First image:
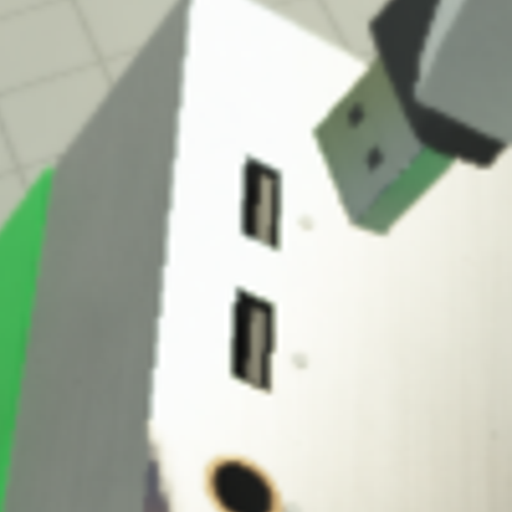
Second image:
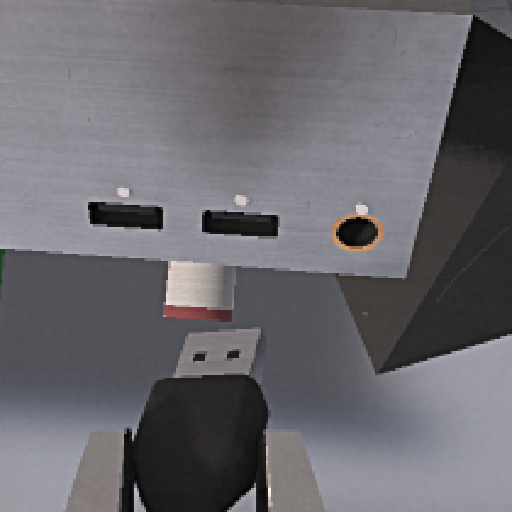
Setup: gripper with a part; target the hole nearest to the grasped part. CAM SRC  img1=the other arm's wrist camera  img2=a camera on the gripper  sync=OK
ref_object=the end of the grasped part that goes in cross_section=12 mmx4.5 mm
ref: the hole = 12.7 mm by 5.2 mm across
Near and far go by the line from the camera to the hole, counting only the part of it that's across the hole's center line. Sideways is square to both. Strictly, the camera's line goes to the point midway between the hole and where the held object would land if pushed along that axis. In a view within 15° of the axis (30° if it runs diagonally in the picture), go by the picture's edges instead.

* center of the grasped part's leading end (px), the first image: (345, 185)
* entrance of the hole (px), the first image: (252, 339)
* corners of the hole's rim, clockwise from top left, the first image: (233, 282), (278, 302), (272, 397), (226, 377)
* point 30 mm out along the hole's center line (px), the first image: (422, 154)
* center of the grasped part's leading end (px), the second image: (228, 340)
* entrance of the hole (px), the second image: (240, 224)
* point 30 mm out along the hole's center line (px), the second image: (226, 362)
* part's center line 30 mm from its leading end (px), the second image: (181, 500)
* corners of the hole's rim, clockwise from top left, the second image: (203, 209), (279, 215), (277, 238), (202, 233)
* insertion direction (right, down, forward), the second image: [0.10, -0.74, 0.67]
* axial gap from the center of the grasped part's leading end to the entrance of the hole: 22.7 mm
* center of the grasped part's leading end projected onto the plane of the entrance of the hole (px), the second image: (238, 239)
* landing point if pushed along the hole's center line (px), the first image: (221, 323)
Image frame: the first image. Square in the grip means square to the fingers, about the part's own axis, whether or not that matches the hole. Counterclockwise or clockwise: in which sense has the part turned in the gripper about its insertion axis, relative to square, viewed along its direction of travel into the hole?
Counterclockwise
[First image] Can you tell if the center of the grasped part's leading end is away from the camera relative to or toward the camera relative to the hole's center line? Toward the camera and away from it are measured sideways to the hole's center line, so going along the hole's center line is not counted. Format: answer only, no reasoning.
toward
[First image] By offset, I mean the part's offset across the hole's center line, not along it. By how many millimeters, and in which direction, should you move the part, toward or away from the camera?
1.4 mm away from the camera
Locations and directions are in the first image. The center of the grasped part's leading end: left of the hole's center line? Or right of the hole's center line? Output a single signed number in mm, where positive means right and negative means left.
-3.2
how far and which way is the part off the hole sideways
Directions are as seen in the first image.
3.2 mm left
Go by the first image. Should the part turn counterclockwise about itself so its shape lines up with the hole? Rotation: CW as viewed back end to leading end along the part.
no
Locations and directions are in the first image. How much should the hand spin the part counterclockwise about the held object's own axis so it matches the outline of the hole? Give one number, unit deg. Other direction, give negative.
-19
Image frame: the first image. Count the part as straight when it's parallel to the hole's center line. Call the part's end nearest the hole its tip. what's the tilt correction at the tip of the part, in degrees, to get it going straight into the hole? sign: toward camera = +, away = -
-8°
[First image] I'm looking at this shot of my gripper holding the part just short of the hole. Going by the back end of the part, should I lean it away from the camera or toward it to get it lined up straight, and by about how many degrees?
Toward the camera, 8°
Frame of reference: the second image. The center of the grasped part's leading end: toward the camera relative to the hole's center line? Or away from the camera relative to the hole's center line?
away
